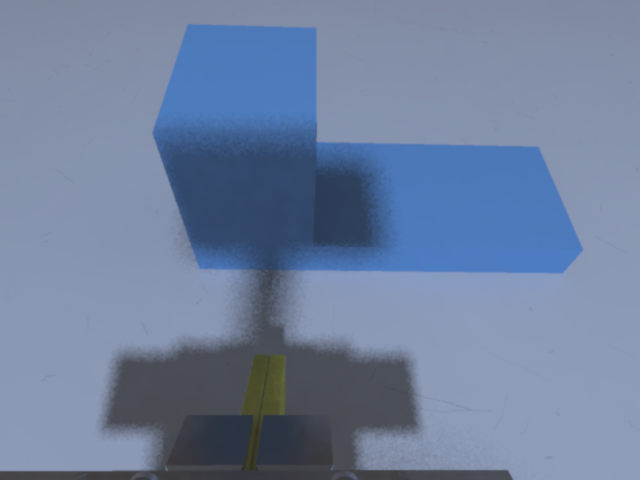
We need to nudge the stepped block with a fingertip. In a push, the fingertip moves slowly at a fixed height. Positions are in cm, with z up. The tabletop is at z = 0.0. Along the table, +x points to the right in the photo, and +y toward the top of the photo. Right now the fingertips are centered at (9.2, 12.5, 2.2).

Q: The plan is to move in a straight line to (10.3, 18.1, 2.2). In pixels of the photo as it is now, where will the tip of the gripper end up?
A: (310, 222)

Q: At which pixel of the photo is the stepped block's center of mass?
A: (322, 174)

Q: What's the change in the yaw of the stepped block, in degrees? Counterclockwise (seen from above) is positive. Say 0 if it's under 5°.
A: 0

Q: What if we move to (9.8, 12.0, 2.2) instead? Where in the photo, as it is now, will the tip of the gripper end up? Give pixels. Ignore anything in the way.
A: (290, 394)

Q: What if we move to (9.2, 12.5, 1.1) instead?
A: (272, 389)

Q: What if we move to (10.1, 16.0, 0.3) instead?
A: (303, 300)

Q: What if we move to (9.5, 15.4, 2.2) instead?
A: (284, 288)

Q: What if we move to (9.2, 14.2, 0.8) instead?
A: (275, 341)

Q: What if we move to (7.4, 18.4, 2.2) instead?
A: (231, 216)
